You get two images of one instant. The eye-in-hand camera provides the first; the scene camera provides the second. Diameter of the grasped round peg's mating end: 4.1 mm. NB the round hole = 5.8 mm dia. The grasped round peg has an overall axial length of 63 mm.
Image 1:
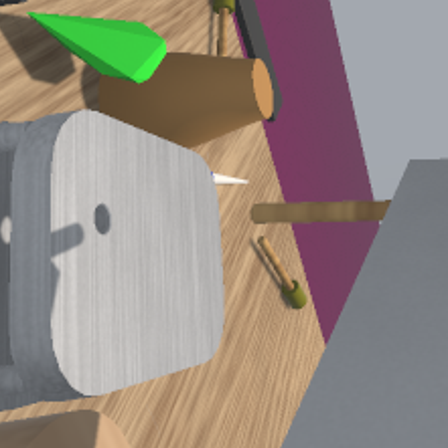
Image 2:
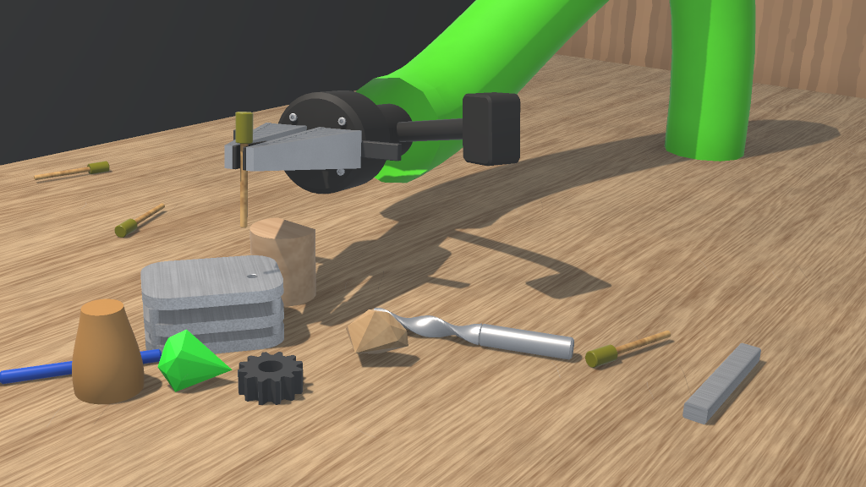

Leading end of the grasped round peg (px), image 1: [253, 213]
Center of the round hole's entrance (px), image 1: [103, 219]
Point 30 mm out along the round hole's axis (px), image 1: [254, 195]
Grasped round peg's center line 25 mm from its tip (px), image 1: [375, 210]
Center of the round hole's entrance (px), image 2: [252, 276]
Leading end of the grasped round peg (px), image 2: [243, 227]
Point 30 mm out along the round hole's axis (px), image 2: [250, 225]
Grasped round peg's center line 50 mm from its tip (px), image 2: [244, 136]
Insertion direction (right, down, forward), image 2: [-0.04, 0.94, 0.35]
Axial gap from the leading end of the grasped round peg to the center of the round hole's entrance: 28 mm
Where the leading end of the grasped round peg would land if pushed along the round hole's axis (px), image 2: [245, 274]
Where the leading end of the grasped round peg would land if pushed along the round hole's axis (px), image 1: [113, 235]

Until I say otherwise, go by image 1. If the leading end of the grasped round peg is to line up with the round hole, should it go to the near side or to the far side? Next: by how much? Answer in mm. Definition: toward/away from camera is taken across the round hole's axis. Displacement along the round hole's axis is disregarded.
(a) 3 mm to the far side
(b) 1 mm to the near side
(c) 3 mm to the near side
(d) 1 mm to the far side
c

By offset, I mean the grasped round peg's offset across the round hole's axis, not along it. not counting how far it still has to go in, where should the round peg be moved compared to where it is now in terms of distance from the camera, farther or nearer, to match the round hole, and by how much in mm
nearer, 3 mm

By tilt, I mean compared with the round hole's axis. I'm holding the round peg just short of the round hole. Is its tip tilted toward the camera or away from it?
Away from the camera.

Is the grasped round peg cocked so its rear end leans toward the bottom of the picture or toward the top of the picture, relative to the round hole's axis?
Down

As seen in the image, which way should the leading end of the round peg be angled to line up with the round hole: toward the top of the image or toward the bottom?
bottom

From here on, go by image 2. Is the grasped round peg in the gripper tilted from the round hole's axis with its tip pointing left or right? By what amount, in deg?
Left, 2°
